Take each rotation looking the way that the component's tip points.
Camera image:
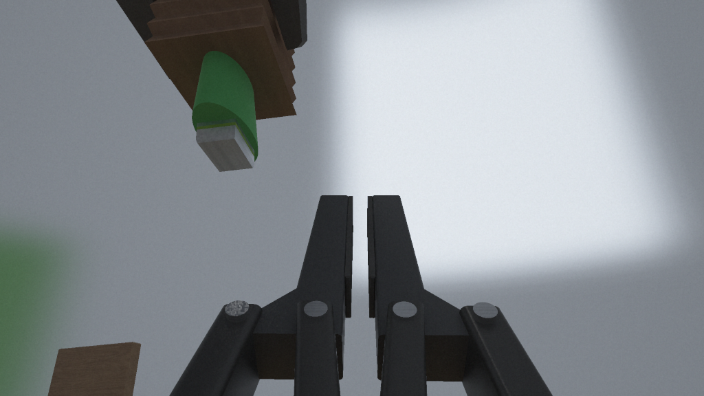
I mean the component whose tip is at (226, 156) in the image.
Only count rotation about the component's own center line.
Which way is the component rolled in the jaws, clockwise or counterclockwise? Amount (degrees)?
counterclockwise, 11°

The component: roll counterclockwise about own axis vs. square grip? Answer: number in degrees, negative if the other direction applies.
11
